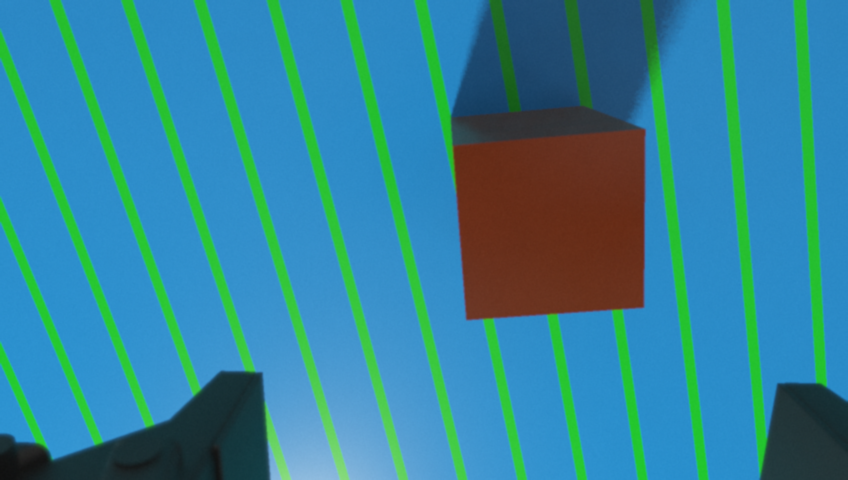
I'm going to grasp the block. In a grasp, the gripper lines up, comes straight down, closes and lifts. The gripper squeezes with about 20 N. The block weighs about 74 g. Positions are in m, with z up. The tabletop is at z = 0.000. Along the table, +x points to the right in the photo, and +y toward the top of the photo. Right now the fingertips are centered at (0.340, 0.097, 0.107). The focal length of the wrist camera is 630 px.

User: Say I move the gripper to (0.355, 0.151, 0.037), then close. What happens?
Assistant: The fingers miss it, and close on air.

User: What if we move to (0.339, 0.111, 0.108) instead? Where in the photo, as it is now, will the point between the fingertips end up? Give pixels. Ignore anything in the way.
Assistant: (515, 354)
